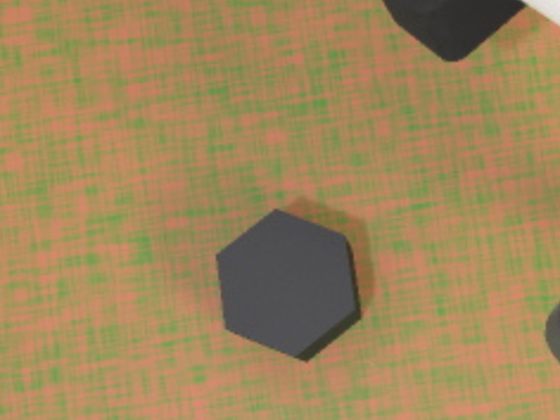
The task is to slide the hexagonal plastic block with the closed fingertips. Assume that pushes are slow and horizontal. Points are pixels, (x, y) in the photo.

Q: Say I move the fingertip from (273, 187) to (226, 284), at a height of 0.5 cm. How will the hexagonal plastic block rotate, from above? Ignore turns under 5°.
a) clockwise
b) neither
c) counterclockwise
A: c
